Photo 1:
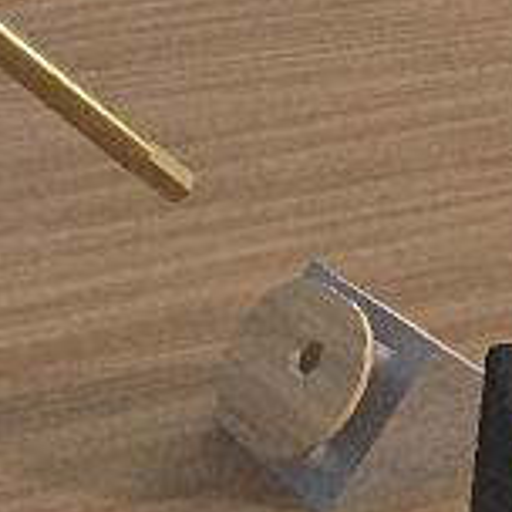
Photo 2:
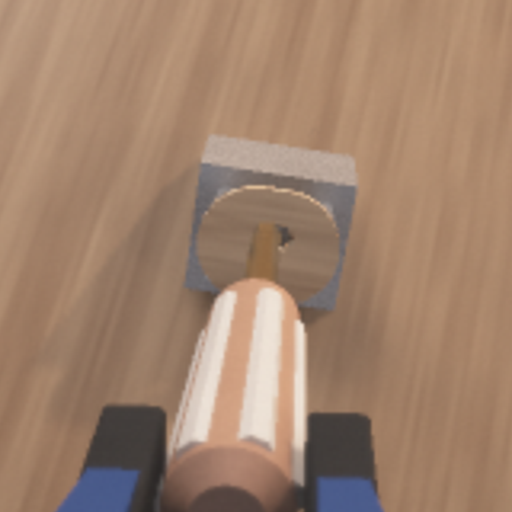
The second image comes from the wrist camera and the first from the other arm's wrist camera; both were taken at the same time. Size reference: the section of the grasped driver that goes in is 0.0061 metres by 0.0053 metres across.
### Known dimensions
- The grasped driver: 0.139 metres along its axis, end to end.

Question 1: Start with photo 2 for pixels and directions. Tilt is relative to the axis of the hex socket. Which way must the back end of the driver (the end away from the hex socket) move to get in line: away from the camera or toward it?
Away from the camera
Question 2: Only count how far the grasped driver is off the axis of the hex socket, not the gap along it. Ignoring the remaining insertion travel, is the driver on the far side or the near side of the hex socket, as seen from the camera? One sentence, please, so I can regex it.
It is on the near side.
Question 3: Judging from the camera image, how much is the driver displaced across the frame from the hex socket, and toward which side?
2.7 mm toward the left
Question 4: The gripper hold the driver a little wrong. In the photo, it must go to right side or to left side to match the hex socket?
Right side
